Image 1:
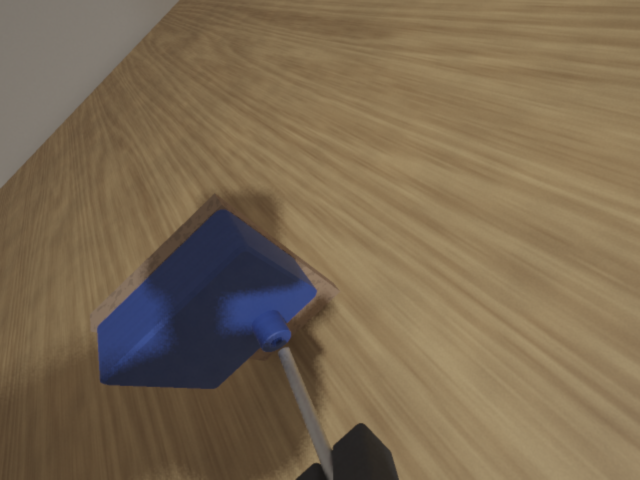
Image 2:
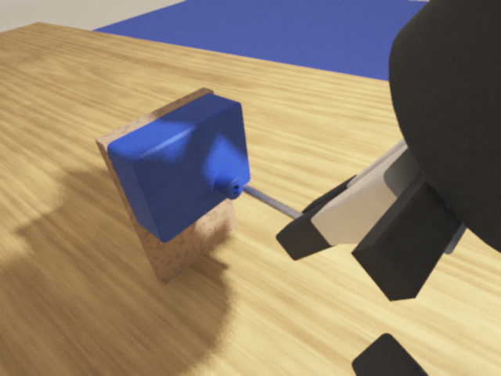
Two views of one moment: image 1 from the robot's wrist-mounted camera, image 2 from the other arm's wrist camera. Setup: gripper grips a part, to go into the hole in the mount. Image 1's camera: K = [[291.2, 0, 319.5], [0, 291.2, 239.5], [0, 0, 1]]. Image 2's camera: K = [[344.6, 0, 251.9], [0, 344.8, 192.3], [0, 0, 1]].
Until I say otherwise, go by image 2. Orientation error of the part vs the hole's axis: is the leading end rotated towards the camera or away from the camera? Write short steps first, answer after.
Leading end at (246,188)
30 mm back along its center line: (295,215)
If it were straight, that would be at (298,215)
The difference has a component of 3.1 px towards the camera
At about 1.09 px/mm, that's 3.1 / 1.09 = 2.8 mm
Its rear end leans asin(2.8 / 30) = 5° that way, so its leading end points away from the camera
Answer: Away

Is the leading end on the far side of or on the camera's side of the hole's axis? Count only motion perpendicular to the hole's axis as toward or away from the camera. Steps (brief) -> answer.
Image 2: leading end at (246,188), hole at (236,189)
Image 1: leading end at (283,351), hole at (277,342)
Let g be the gap along the axis, d the offset away from image 2's camera, and s the offset downward in image 2
s ≈ -2.6 mm
In image 2 it looks 3.9 mm out along the axis: 0.8 g + 0.6 d + 0.01 s = 3.9
In image 1 it looks 0.5 mm across the axis (right is positive): 0.9 d - 0.45 s = 0.5
Solving: g = 5.5 mm, d = -0.7 mm
Answer: Camera's side

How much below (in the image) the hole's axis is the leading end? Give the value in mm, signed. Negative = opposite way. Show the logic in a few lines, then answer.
Leading end at (246,188), hole at (236,189)
Gap along the axis ≈ 5.5 mm
Pushed straight in, it lands at (237,184)
Its miss has a component of 5.5 px up in the image
Scale that way ≈ 2.12 px/mm
Offset = 5.5 / 2.12 = 2.6 mm
Answer: -2.6
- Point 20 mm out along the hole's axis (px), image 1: (304,394)
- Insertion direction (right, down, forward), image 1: [-0.52, -0.59, 0.62]
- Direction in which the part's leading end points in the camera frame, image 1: [-0.43, -0.61, 0.66]
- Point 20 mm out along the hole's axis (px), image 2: (268,206)
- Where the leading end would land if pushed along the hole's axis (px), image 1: (276,338)
